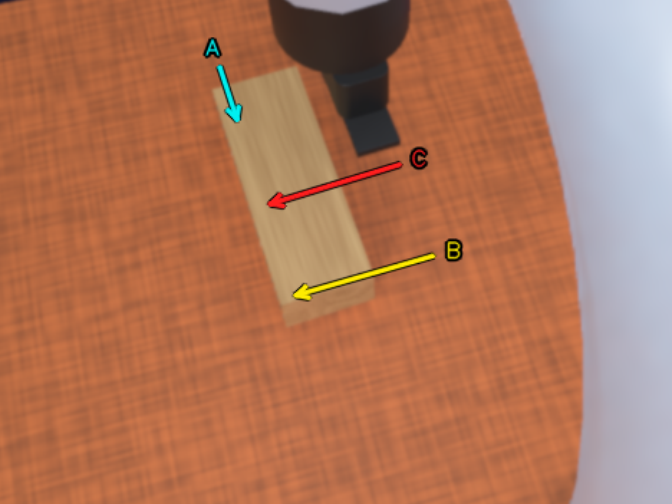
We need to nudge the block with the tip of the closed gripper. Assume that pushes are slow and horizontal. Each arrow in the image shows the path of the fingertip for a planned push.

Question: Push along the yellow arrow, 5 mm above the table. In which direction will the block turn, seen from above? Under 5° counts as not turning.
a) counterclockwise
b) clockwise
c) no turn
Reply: b

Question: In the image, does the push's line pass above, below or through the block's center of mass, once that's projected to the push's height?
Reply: Below it

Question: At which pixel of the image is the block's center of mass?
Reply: [291, 191]

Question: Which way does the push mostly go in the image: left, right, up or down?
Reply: left
